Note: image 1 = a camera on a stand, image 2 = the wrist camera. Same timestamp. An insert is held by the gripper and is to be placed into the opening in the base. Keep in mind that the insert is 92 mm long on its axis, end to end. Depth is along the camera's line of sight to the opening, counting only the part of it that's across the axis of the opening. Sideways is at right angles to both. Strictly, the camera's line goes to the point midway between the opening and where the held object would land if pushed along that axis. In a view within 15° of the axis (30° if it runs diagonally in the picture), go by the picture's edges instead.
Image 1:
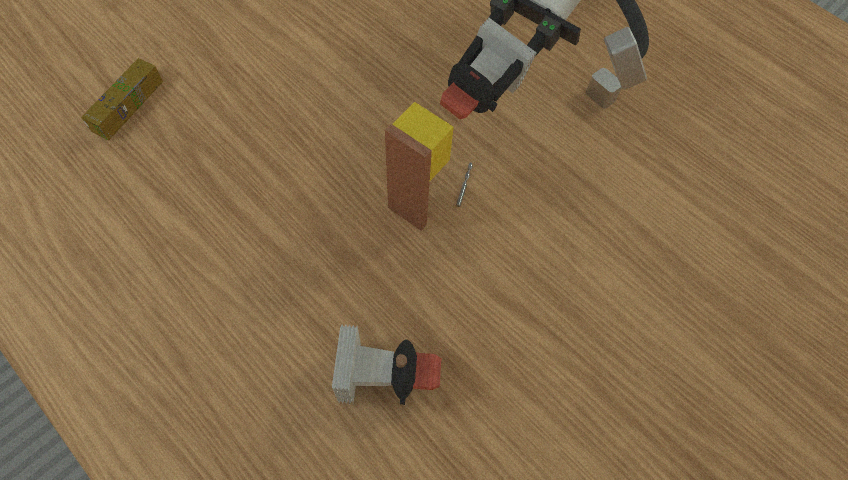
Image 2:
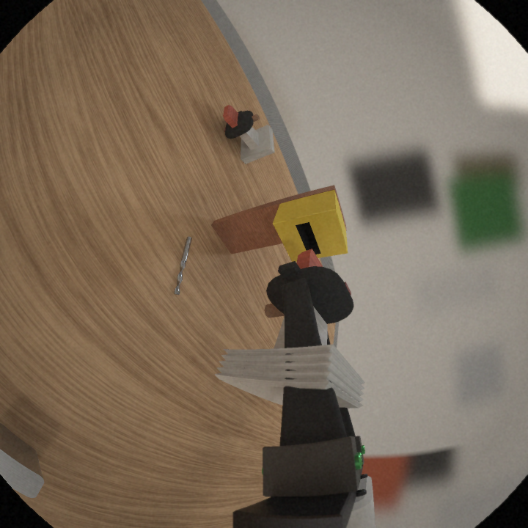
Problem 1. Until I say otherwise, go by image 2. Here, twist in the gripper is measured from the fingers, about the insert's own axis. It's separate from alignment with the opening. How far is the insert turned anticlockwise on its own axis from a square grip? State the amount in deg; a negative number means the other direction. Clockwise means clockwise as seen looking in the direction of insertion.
+9.1
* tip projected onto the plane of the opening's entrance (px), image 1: [432, 128]
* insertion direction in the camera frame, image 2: [0.24, -0.70, 0.67]
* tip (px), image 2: [314, 262]
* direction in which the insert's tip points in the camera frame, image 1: [-0.61, 0.70, -0.36]

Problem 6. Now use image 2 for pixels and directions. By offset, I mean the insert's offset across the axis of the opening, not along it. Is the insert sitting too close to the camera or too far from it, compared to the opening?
Too close

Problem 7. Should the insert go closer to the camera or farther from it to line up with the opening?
Farther
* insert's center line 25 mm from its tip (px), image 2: [312, 290]
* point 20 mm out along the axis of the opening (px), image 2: [306, 256]
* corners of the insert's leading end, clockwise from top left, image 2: [302, 251], [312, 248], [326, 272], [317, 274]
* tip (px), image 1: [450, 109]

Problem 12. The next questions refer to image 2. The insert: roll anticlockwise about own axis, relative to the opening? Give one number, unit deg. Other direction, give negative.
+9.1

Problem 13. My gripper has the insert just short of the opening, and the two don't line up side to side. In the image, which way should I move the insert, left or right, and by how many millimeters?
Left, 7 mm
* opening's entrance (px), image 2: [308, 239]
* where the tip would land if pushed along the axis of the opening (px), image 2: [317, 238]
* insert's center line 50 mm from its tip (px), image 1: [481, 77]
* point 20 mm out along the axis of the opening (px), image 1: [445, 119]
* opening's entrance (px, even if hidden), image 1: [432, 132]
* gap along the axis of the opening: 27 mm
